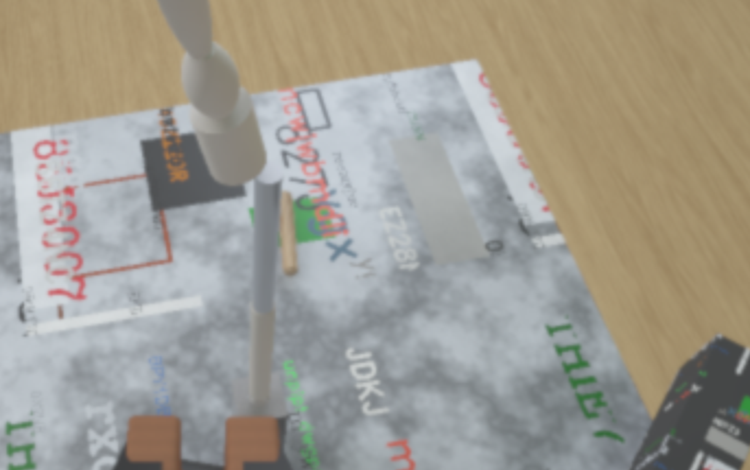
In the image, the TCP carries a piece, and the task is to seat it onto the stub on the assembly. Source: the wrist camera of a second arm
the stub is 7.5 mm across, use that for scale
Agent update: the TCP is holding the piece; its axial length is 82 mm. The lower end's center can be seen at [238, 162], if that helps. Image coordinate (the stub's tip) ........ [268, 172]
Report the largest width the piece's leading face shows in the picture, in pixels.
59 px
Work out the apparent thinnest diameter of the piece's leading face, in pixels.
45 px
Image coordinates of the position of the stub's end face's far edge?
[268, 161]
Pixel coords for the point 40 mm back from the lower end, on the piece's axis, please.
[197, 39]
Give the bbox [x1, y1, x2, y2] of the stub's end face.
[254, 161, 283, 183]
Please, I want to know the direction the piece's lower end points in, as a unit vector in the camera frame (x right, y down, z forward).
[0.23, 0.43, 0.87]
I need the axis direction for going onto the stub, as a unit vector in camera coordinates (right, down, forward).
[0.02, 0.47, 0.88]
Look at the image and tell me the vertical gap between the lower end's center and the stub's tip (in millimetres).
2.6 mm
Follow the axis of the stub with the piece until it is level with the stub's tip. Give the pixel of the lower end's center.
[238, 169]
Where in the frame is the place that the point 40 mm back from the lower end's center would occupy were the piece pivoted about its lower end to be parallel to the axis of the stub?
[237, 31]
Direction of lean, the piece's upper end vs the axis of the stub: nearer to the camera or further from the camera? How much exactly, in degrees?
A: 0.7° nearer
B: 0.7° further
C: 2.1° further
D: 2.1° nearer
D
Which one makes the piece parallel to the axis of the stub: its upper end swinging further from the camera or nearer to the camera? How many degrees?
further, 2.1°
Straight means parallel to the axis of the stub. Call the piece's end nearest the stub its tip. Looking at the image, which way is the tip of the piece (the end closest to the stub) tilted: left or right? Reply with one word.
right
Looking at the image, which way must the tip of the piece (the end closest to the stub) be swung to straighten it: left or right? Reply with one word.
left
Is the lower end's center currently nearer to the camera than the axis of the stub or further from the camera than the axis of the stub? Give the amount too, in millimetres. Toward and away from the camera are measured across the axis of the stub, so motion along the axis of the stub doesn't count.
further, 1.0 mm
